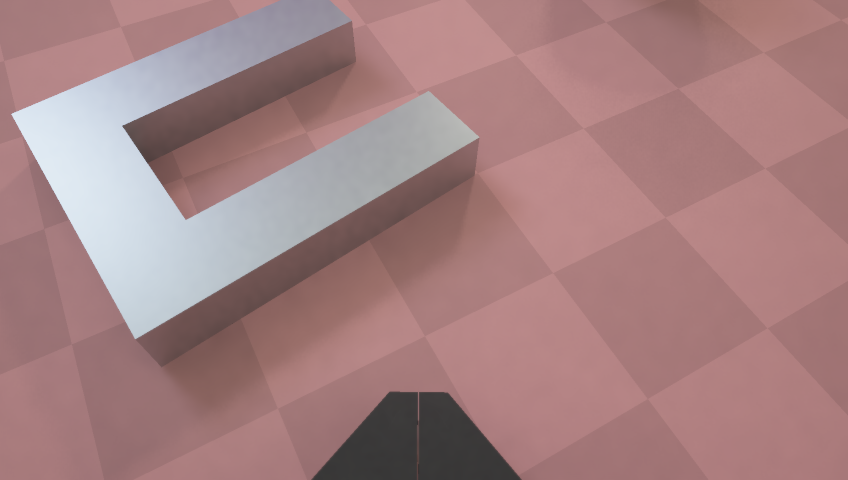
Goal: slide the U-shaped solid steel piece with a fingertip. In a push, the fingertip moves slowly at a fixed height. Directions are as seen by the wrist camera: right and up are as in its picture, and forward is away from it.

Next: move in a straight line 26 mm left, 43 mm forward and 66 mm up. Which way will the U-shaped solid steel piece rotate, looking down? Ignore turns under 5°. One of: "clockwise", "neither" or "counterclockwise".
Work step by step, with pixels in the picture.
The push goes from (418, 401) to (327, 131).
In the picture, it goes mostly up.
The center of mass is at (230, 155).
The push's line passes right of the center of mass.
Pushing up, right of the center of mass, turns it counterclockwise.
Answer: counterclockwise

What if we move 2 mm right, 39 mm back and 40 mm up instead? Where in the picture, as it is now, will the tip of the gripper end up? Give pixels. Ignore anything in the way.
(429, 203)
